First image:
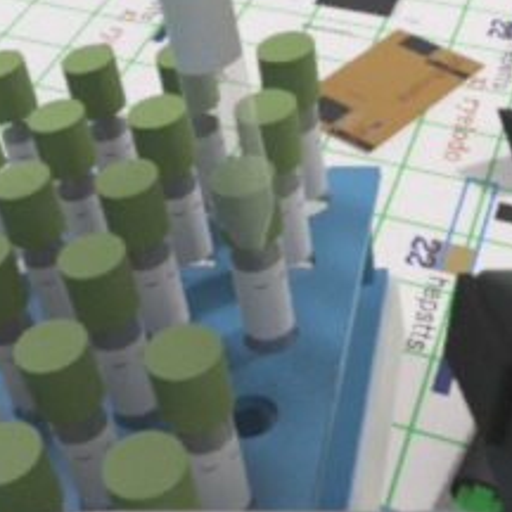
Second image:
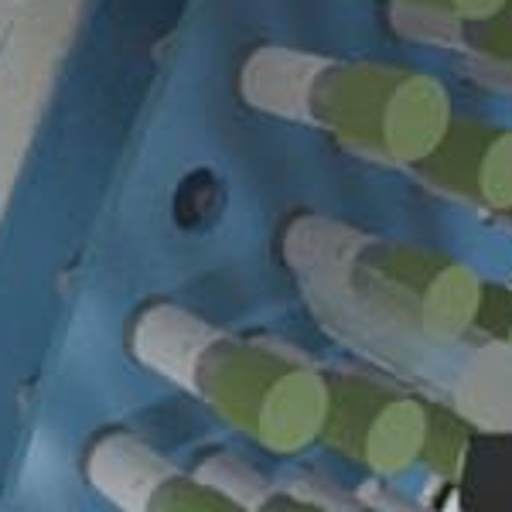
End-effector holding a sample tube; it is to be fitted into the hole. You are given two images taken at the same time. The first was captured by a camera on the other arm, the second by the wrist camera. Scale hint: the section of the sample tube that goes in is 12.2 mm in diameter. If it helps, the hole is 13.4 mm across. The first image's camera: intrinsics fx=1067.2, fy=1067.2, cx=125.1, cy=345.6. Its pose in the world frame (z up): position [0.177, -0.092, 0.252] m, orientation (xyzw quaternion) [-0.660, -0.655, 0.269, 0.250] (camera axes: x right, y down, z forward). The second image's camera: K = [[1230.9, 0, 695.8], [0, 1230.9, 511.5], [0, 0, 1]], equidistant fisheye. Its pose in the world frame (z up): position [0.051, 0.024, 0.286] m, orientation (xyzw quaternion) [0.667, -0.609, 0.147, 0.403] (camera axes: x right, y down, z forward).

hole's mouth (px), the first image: [249, 415]
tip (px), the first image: [253, 252]
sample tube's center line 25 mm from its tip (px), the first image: [228, 144]
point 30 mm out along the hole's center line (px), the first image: [228, 321]
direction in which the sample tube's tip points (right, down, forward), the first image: [0.26, 0.76, 0.60]
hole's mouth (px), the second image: [200, 201]
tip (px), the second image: [304, 275]
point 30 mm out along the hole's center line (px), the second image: [290, 238]
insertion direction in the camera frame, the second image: [-0.80, -0.39, 0.46]
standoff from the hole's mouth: 45.0 mm
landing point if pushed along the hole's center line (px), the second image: [165, 213]
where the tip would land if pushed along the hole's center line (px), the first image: [281, 402]
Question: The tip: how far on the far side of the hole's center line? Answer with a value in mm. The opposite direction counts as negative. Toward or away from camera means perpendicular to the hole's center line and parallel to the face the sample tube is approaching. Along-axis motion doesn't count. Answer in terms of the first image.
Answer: +2.1
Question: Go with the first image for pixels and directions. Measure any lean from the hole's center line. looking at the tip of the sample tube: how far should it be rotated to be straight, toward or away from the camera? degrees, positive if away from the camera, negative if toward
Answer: +5°
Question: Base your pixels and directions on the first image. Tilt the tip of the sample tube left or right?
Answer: Left
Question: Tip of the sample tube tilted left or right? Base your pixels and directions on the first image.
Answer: Right
